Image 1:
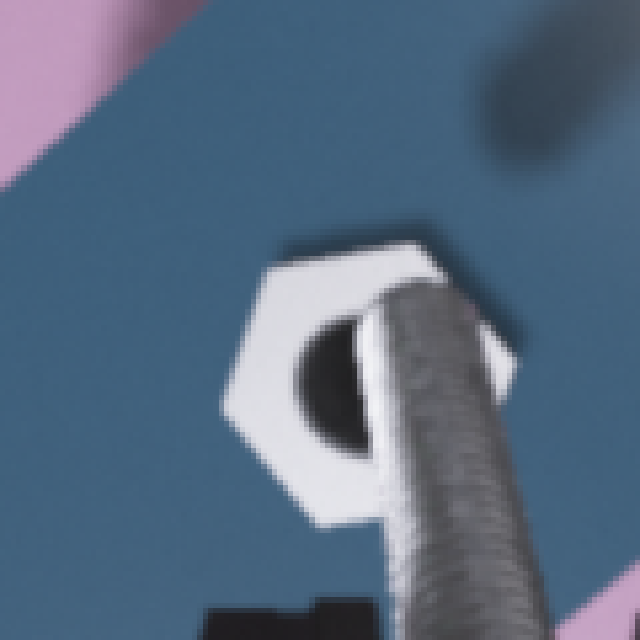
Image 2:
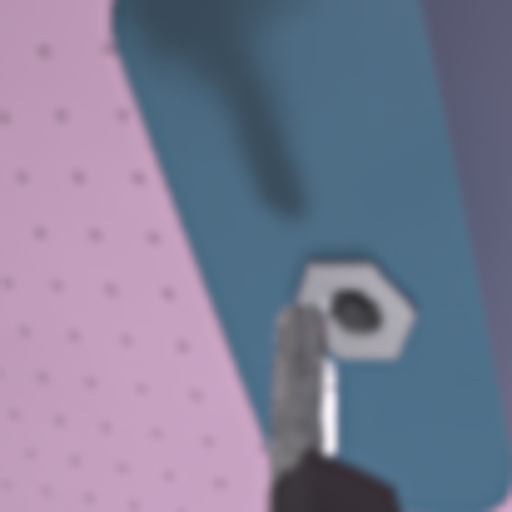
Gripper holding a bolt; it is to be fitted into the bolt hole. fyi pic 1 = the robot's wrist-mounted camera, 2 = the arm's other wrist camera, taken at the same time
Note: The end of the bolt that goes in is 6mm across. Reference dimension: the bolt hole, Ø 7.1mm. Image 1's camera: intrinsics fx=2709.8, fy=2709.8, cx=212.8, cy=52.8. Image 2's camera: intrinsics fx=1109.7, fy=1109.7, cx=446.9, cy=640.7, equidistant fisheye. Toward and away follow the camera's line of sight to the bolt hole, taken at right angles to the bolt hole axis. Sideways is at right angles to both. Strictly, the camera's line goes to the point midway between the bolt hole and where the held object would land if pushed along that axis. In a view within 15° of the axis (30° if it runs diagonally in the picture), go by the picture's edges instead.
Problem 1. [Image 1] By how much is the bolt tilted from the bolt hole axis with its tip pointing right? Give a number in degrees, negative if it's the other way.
-14
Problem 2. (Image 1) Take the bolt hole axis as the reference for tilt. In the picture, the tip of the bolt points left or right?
left
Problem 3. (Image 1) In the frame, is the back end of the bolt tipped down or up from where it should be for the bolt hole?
down
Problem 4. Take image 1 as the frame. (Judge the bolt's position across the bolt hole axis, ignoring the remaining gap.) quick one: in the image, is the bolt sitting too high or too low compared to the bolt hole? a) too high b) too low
a
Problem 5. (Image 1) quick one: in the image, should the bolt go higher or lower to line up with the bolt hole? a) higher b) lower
b
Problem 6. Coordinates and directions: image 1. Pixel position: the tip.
(419, 331)
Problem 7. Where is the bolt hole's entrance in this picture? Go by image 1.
(366, 386)
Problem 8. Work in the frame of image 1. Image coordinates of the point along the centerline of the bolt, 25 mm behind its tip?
(469, 597)
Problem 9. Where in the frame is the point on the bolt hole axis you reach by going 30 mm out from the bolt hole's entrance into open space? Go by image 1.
(229, 506)
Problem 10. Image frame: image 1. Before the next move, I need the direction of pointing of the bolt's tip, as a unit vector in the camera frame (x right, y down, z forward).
[-0.01, -0.32, 0.95]
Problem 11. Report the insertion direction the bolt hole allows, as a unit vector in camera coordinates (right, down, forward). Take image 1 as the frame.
[0.24, -0.05, 0.97]
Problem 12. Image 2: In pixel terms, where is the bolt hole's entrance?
(353, 313)
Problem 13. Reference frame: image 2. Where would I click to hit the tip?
(302, 322)
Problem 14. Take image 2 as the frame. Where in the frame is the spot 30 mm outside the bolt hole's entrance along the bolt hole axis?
(257, 483)
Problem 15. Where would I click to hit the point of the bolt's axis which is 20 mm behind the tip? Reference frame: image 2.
(300, 435)
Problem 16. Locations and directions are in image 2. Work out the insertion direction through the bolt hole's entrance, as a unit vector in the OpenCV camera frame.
[0.28, -0.78, 0.56]
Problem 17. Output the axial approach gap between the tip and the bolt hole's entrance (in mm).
11 mm
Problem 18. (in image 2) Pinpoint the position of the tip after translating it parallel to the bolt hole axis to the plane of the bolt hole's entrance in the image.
(336, 268)
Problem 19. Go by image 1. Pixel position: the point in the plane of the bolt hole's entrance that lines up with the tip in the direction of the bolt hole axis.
(455, 300)
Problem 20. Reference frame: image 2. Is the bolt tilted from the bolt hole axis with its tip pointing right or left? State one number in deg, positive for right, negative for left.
-16
